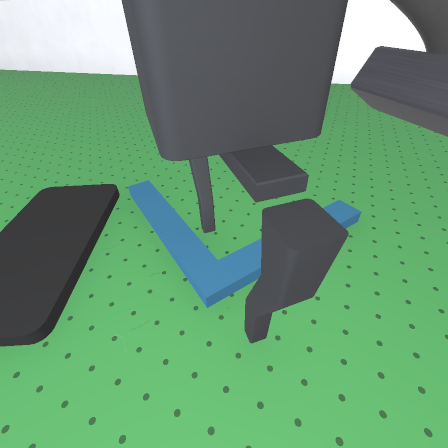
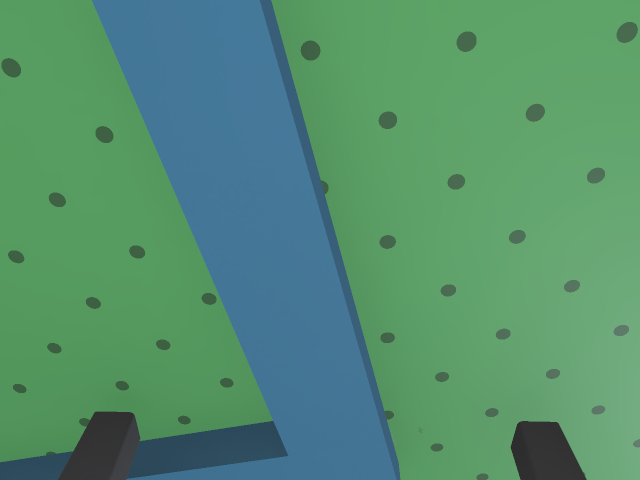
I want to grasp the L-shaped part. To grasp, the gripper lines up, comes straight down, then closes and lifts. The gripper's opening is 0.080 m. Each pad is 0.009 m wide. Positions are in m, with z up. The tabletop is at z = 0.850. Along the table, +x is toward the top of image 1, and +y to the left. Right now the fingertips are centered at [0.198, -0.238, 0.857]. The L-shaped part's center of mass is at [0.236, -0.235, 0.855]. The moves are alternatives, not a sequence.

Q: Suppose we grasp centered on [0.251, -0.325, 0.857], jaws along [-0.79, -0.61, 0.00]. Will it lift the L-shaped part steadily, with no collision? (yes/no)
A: yes

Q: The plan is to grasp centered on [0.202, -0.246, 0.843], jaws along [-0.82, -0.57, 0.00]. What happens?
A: A finger hits the table on the way in.

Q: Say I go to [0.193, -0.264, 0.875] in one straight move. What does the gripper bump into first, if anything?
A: Nothing

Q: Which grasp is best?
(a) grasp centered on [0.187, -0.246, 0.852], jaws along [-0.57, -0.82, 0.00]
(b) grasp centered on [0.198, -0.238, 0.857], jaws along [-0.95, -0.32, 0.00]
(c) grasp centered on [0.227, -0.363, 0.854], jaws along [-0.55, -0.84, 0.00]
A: (b)

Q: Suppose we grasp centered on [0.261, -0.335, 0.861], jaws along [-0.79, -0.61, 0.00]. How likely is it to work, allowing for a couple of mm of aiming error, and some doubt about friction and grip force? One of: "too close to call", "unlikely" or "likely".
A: too close to call

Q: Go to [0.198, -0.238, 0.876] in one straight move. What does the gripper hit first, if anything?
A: Nothing

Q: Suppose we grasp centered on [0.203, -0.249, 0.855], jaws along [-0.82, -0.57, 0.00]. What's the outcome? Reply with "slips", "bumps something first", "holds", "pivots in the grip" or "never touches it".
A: holds

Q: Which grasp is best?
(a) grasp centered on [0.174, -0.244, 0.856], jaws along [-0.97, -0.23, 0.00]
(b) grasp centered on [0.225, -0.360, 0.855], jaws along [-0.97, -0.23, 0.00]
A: (a)

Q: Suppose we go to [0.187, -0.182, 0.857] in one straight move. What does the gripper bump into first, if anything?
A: The L-shaped part

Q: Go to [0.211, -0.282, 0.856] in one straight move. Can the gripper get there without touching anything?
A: Yes.
